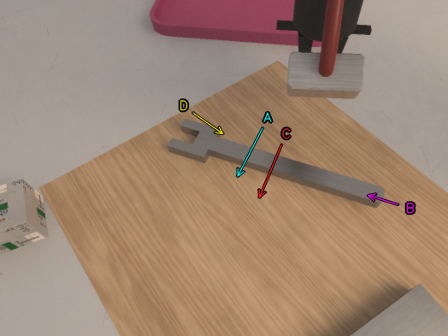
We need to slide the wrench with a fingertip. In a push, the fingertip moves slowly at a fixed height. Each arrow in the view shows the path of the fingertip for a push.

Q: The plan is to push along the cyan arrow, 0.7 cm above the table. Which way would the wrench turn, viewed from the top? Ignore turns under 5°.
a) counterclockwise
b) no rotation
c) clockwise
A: a

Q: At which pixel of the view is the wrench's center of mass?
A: (264, 161)

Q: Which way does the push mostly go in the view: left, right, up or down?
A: down

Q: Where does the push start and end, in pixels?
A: From (262, 127) to (237, 175)
